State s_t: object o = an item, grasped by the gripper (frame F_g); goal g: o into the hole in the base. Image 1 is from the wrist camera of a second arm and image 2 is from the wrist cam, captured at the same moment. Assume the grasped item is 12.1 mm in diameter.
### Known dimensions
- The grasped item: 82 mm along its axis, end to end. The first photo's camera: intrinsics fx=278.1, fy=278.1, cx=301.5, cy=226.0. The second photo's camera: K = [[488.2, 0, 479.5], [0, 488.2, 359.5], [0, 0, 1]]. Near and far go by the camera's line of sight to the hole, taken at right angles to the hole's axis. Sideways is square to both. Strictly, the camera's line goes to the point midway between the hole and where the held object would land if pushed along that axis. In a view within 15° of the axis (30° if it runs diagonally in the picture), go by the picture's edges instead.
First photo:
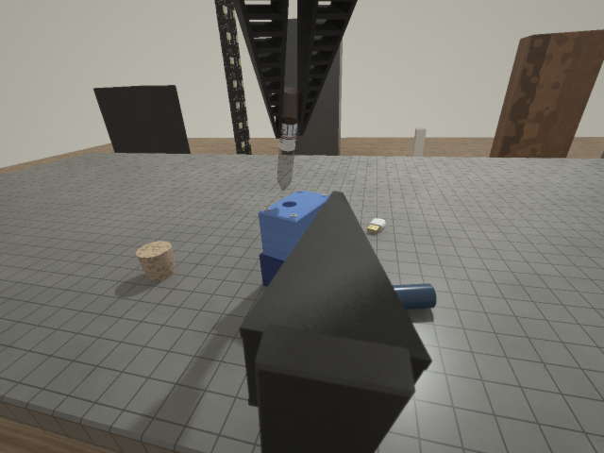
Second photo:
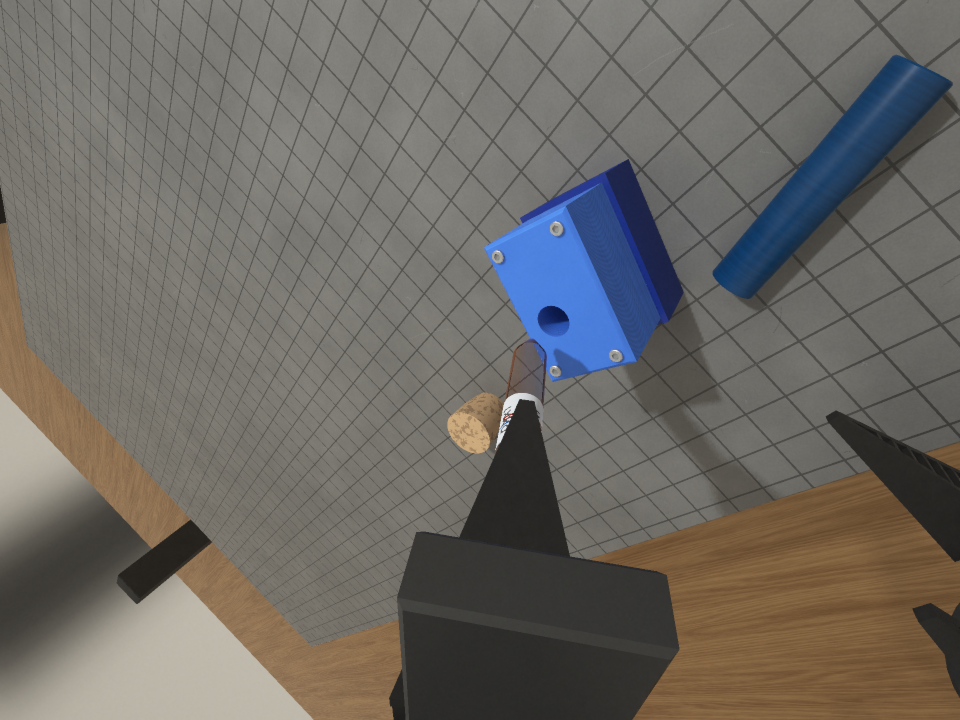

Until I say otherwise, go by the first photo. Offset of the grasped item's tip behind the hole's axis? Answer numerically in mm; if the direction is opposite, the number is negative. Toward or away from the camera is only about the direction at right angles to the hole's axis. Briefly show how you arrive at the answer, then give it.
The first photo: leading end at (283, 189), hole at (289, 204)
The second photo: leading end at (531, 341), hole at (553, 321)
Let g be the gap along the axis, d the offset away from the first photo's camera, and s the offset to the right in the first photo
s ≈ -4.2 mm
In the first photo it looks 12.8 mm out along the axis: 0.93 g + 0.37 d = 12.8
In the second photo it looks -0.7 mm across the axis (right is positive): -0.98 d - 0.21 s = -0.7
Solving: g = 13.1 mm, d = 1.6 mm
=> 1.6

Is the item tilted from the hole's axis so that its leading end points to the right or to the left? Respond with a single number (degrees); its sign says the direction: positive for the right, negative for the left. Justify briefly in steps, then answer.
Leading end at (283, 189)
50 mm back along its center line: (287, 136)
If it were straight, that would be at (279, 129)
The difference has a component of 8.2 px to the right
At about 1.31 px/mm, that's 8.2 / 1.31 = 6.3 mm
Its tail end leans asin(6.3 / 50) = 7° that way, so its leading end points to the left
=> -7

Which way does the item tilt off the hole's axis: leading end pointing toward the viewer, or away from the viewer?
away

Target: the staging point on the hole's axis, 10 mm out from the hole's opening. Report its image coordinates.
(288, 193)

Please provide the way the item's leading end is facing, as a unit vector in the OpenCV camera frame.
[-0.11, 0.70, 0.71]

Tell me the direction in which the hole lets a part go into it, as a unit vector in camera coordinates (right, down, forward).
[0.04, 0.89, 0.45]

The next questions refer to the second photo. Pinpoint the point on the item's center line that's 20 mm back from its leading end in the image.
(528, 371)

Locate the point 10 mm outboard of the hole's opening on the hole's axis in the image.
(543, 332)

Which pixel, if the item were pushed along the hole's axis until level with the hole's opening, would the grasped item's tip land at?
(545, 327)

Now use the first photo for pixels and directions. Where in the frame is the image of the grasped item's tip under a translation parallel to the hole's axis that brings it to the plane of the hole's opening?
(284, 203)
